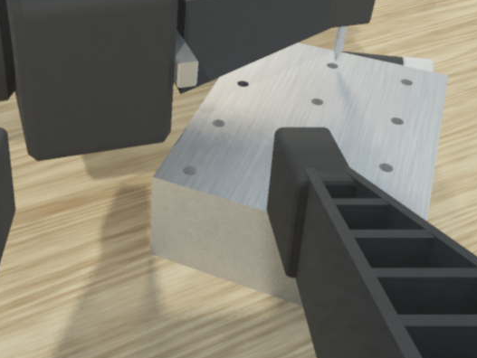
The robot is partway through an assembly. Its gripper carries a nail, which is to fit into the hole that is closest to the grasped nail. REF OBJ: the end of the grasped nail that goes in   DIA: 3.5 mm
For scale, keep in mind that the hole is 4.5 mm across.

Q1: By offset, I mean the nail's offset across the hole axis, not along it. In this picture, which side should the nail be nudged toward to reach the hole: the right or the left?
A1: It should be nudged toward the left.
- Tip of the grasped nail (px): [335, 59]
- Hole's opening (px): [332, 65]
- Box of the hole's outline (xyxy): [326, 62, 338, 68]
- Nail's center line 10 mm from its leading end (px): [340, 37]
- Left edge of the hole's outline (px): [326, 64]
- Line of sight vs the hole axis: 61°
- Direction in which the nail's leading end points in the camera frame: [-0.02, 0.80, 0.60]
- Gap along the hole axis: 2.0 mm
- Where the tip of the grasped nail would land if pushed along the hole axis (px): [334, 64]
